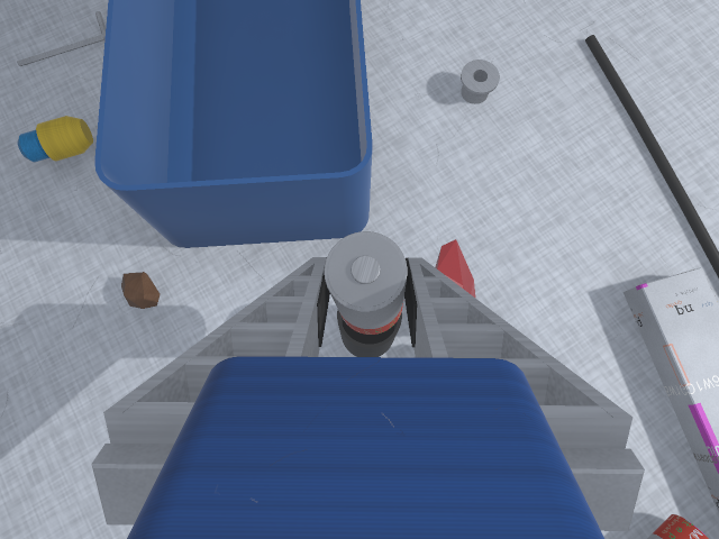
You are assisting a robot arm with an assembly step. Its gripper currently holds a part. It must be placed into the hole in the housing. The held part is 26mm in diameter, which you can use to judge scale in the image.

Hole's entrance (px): (369, 315)
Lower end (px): (370, 302)
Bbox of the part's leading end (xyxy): [338, 272, 402, 334]
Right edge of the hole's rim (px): (398, 315)
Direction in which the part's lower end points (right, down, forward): [0.05, 0.28, 0.96]
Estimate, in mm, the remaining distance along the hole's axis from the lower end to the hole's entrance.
Can't tell exactly from nearly end-on: about 13 to 37 mm. A look from the side would settle it.
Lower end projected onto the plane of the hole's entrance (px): (369, 314)
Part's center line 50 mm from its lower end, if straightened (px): (374, 269)
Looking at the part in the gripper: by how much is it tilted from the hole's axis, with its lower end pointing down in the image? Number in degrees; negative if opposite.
0
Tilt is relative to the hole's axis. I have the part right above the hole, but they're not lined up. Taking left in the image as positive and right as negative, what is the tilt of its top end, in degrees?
3°
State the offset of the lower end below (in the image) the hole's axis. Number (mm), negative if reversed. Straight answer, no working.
0
